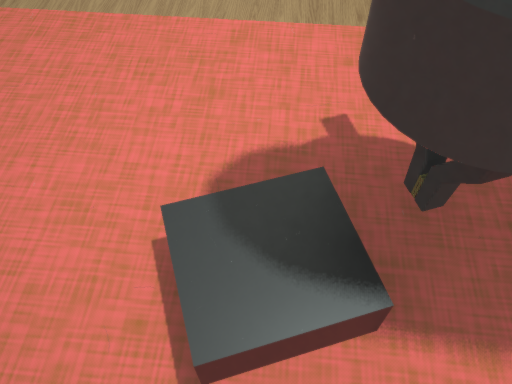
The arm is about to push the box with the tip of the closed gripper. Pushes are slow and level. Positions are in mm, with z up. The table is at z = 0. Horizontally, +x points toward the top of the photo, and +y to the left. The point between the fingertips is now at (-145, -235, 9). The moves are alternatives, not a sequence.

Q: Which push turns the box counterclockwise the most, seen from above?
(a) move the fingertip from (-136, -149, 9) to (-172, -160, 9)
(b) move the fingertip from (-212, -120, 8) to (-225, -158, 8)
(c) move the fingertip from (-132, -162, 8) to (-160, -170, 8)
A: (b)
